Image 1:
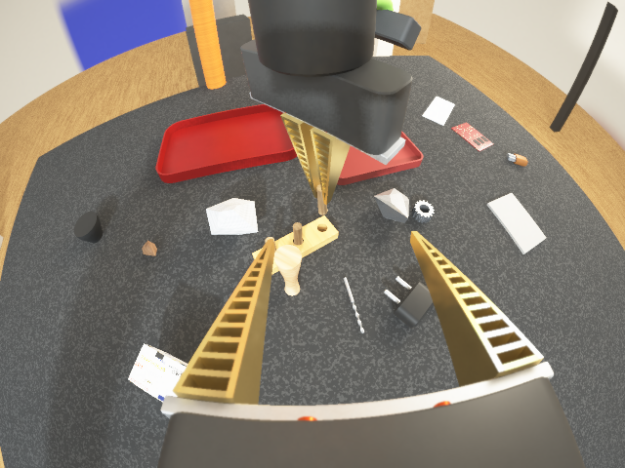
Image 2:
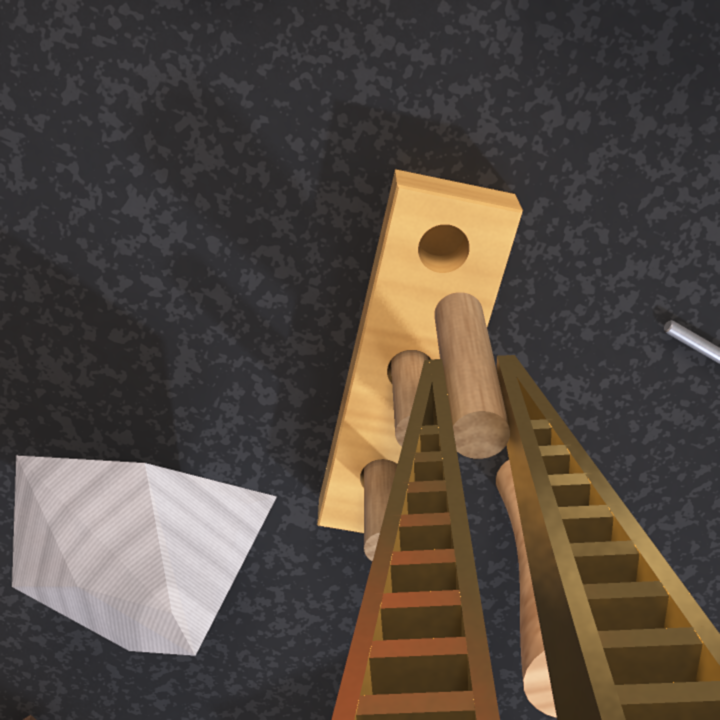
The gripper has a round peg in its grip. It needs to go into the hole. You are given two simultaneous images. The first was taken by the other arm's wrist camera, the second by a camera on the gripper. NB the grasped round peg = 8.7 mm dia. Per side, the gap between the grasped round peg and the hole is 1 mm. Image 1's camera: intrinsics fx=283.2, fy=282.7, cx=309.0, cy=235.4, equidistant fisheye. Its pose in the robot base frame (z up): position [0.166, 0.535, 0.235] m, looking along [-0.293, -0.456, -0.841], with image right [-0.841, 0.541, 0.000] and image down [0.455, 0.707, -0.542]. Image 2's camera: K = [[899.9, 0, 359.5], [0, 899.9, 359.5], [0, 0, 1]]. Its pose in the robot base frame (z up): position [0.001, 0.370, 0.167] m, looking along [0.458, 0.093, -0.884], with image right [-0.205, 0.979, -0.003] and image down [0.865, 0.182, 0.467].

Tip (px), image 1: [322, 211]
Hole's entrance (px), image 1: [322, 227]
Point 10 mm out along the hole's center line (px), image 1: [322, 222]
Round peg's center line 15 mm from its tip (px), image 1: [322, 202]
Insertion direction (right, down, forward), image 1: [0.00, 0.54, 0.84]
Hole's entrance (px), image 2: [443, 248]
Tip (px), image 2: [458, 313]
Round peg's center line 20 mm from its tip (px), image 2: [469, 375]
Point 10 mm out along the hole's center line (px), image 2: [447, 267]
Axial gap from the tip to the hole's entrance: 29.5 mm
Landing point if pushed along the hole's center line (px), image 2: [445, 254]
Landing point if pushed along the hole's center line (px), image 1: [321, 228]

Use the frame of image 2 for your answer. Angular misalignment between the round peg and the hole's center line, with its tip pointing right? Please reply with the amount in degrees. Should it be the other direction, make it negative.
1

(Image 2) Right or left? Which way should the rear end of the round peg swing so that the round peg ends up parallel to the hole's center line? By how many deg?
1 degree right

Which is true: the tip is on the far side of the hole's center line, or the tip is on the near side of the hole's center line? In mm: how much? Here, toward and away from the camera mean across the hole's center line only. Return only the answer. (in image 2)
1.2 mm to the far side

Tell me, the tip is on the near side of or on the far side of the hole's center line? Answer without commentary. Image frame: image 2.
Far side

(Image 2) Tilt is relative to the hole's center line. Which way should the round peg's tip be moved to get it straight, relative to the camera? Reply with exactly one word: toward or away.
away

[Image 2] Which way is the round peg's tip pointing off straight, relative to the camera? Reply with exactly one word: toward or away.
toward

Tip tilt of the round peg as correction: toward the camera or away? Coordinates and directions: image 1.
As correction, the tip should be tilted 4° toward the camera.

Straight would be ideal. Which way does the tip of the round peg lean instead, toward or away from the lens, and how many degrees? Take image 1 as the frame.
Away from the lens, 4°
